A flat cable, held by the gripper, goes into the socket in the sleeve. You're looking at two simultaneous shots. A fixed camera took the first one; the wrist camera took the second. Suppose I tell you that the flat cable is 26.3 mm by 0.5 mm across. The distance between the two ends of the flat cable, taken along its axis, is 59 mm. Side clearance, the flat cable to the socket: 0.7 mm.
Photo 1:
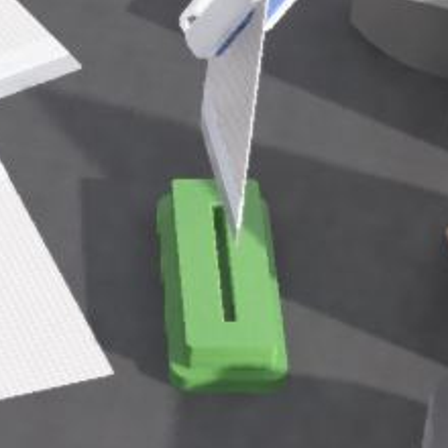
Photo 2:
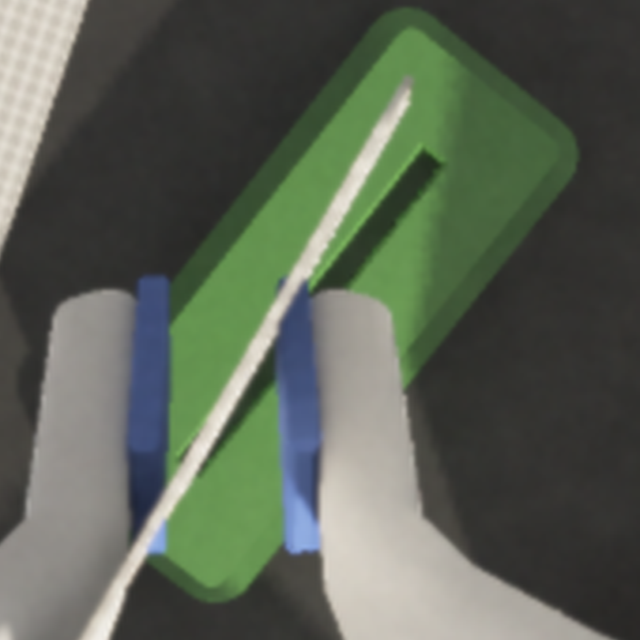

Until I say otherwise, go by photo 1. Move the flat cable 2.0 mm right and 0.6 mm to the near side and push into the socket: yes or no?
No. Swing the flat cable's rear end 4.9° to the far side, pivoting on its tip. Roll it 8.2° clockwise, as seen from its rear end. Then make that move, and guide it straight in.
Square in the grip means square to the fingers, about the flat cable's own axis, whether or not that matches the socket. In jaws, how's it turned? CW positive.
+29.9°
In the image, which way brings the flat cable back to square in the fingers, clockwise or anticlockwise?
anticlockwise
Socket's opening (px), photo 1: (223, 260)
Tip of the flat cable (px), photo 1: (218, 184)
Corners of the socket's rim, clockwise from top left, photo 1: (211, 203), (223, 203), (235, 320), (223, 320)
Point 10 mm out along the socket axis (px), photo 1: (228, 214)
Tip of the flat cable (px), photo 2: (297, 288)
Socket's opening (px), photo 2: (310, 311)
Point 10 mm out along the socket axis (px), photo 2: (311, 315)
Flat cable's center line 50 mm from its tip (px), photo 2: (227, 399)
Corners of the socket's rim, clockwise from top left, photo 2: (422, 147), (443, 163), (199, 473), (178, 457)
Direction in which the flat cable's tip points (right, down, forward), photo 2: [0.02, -0.17, 0.99]
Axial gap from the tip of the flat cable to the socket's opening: 15.4 mm
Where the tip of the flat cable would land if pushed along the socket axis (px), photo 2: (296, 284)
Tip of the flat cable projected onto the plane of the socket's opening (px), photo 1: (211, 257)
